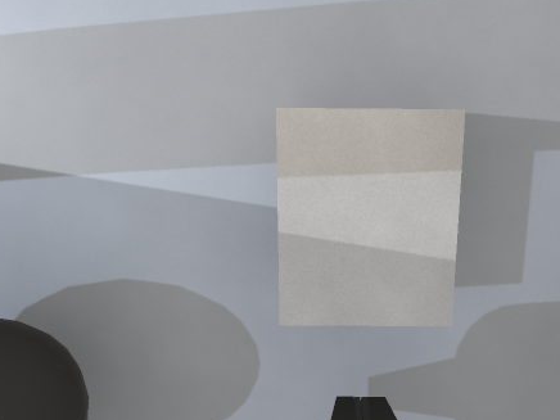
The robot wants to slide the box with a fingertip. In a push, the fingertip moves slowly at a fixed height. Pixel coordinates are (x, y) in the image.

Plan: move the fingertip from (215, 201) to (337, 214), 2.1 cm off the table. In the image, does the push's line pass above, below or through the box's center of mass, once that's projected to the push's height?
Through it

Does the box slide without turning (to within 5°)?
Yes
